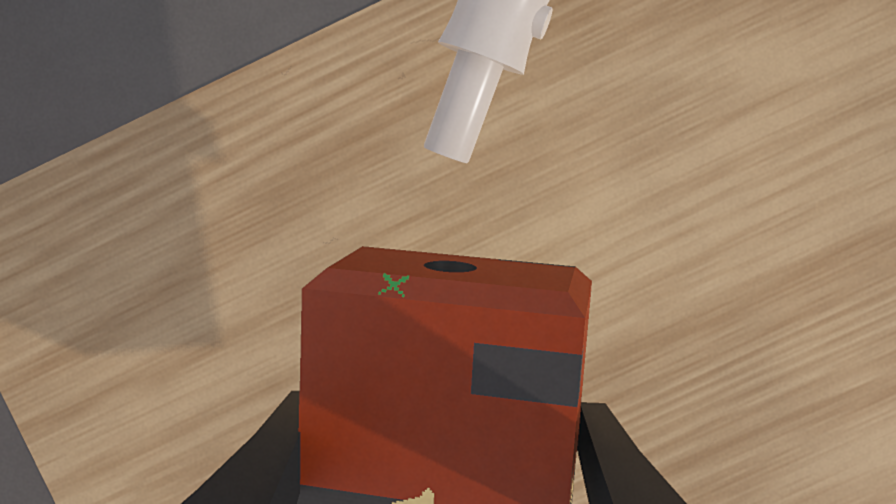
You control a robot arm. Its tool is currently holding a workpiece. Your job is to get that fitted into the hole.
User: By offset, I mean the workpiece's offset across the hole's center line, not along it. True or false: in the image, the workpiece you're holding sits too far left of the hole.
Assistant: True
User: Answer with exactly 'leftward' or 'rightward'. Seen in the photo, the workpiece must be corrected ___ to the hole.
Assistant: rightward
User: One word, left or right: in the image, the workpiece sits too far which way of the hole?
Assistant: left
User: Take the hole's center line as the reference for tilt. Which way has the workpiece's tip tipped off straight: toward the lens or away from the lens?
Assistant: Toward the lens, by 3°.
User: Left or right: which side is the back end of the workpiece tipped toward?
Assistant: Right
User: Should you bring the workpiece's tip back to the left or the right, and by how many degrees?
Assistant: The right, 17°
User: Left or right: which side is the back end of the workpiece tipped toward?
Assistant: Right
